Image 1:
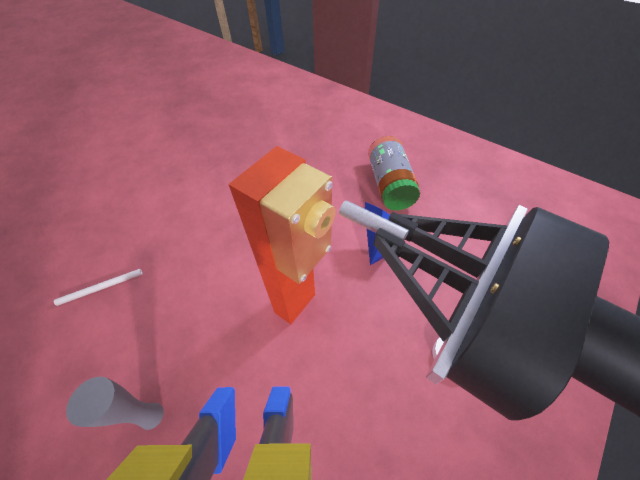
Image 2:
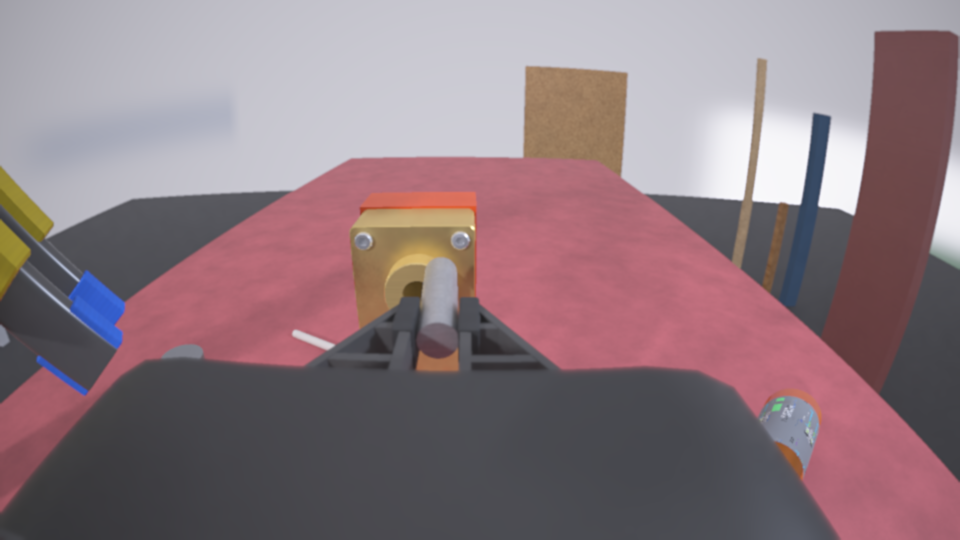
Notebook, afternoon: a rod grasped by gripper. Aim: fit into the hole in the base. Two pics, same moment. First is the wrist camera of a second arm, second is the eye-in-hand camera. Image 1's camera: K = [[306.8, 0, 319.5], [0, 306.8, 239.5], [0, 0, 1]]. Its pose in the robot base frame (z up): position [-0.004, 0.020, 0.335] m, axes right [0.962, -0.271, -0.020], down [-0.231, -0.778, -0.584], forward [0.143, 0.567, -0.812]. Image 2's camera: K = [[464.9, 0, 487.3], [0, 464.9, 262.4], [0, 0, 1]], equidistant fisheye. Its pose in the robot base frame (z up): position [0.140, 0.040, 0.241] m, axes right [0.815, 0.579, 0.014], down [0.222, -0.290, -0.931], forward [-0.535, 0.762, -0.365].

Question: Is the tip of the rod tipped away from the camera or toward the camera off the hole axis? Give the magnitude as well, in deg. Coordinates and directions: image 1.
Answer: toward, 1 degree
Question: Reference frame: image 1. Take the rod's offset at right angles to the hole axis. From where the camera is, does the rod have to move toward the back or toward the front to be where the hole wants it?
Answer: back
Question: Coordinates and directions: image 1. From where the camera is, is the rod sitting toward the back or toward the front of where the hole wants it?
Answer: front
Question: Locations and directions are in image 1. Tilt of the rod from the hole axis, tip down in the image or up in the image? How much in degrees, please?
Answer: down, 1 degree
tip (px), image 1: (343, 207)
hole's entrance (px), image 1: (325, 222)
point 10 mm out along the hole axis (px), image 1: (337, 229)
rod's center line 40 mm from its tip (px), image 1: (397, 234)
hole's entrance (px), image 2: (417, 295)
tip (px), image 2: (440, 272)
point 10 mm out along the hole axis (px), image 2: (415, 308)
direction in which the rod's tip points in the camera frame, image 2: [-0.07, -0.37, 0.93]
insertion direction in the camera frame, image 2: [-0.05, -0.37, 0.93]
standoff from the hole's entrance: 8 mm
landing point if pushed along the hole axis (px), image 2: (442, 263)
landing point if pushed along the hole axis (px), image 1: (333, 202)
